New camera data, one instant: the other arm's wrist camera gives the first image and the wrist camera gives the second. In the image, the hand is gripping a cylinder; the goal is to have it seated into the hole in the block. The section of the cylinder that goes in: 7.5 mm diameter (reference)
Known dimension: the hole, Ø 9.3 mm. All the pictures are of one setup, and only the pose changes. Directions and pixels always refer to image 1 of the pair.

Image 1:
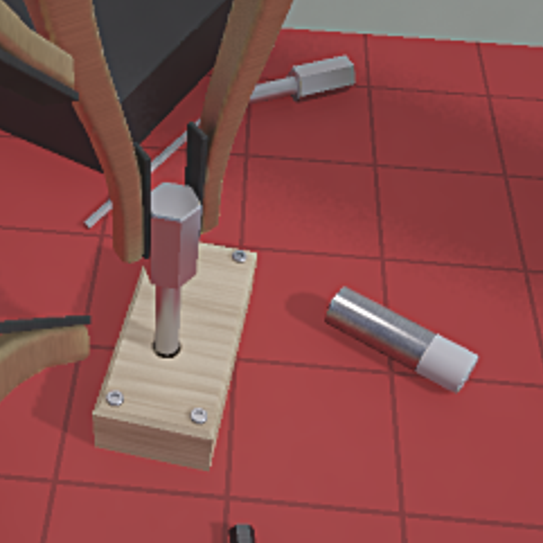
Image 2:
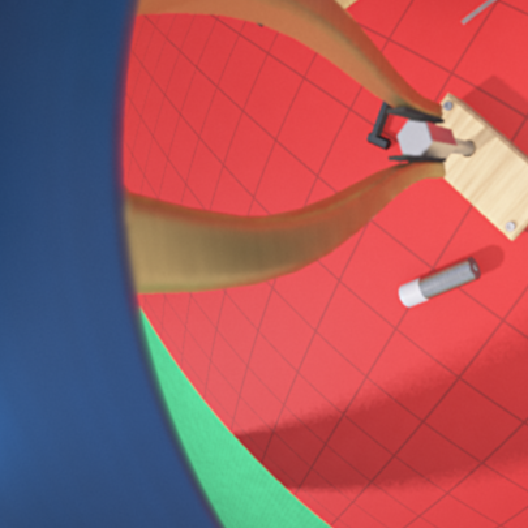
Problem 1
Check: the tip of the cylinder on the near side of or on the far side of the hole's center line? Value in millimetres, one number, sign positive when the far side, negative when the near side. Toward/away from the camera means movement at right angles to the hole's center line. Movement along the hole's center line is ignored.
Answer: 0.0
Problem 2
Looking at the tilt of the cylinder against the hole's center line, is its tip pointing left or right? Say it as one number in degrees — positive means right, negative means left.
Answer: 0
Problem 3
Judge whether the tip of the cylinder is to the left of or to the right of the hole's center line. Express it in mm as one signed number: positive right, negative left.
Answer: 0.0
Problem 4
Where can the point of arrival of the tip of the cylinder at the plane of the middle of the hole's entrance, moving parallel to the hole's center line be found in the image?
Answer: (166, 346)
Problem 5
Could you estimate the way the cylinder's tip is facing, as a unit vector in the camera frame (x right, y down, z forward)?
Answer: [-0.02, 0.60, 0.80]

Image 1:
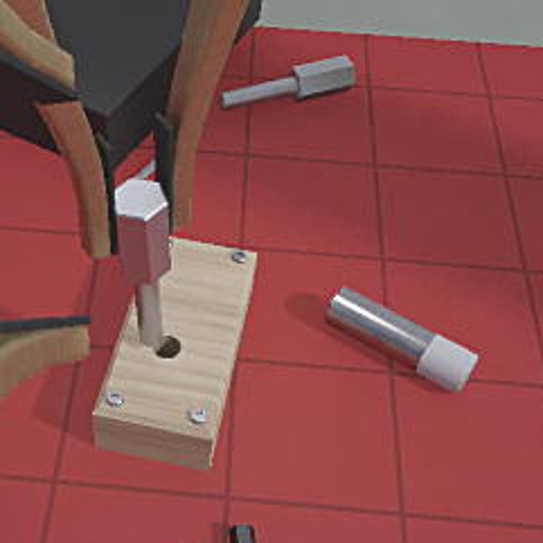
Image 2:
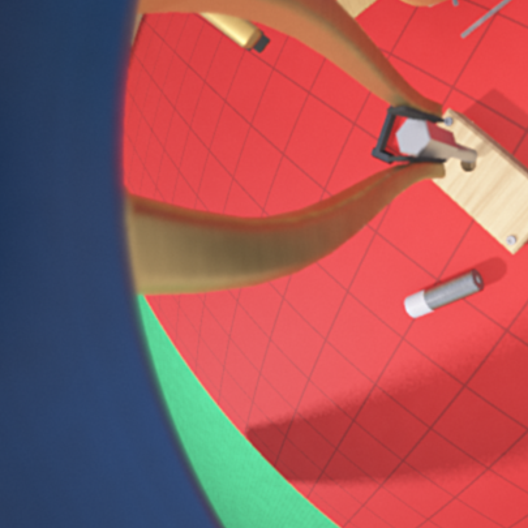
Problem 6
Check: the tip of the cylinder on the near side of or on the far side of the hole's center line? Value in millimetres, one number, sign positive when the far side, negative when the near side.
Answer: 0.8
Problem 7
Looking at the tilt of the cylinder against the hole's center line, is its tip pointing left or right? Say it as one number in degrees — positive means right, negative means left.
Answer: 4
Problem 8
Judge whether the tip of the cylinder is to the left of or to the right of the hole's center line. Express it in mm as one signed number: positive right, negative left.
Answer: -4.7
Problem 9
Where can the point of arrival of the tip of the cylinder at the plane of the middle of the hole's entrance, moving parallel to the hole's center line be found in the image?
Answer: (151, 344)
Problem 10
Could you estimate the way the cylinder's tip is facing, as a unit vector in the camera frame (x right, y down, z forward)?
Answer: [0.05, 0.56, 0.83]

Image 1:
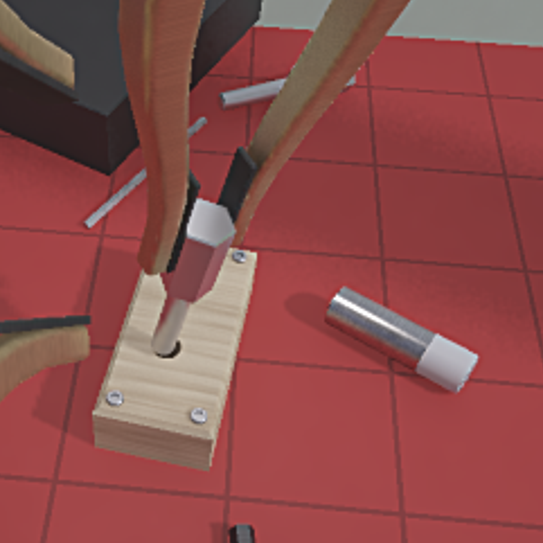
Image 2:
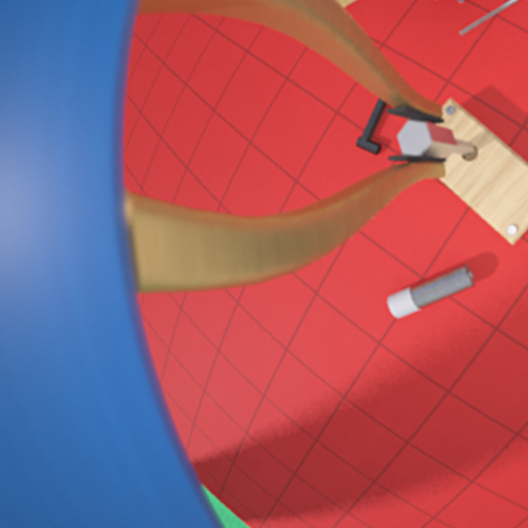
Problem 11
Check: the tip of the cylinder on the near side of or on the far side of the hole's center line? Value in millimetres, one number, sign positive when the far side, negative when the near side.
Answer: -1.5
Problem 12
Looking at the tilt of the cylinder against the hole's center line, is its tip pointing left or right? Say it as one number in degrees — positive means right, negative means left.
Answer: -10
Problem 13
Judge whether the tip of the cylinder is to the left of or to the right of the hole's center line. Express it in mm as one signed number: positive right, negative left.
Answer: -1.4
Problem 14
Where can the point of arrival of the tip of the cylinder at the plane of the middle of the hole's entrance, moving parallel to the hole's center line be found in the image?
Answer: (162, 350)
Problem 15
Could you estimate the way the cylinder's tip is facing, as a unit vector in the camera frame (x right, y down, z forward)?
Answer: [-0.18, 0.49, 0.85]
